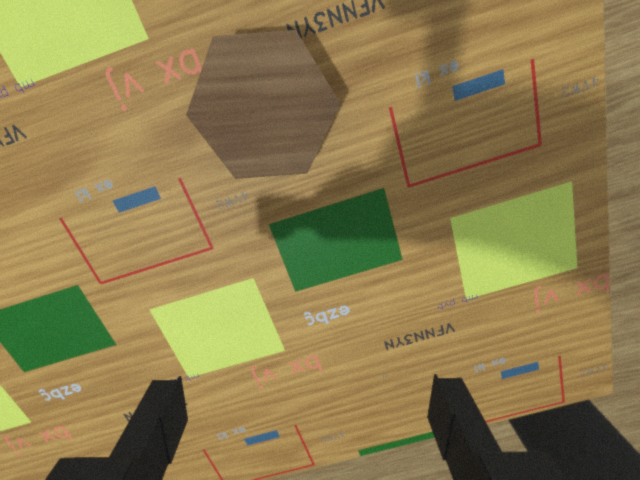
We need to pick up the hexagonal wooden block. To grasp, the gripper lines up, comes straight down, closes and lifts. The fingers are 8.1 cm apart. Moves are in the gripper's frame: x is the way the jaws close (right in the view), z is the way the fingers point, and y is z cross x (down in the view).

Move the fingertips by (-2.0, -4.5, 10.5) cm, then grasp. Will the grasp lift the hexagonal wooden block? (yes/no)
no

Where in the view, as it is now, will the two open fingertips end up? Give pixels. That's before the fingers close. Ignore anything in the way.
(200, 188) and (346, 189)

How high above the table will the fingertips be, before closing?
2.1 cm

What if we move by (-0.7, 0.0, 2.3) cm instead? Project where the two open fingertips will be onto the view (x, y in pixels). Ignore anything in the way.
(185, 350) and (393, 349)

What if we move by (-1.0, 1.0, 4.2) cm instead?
(195, 343) and (376, 342)
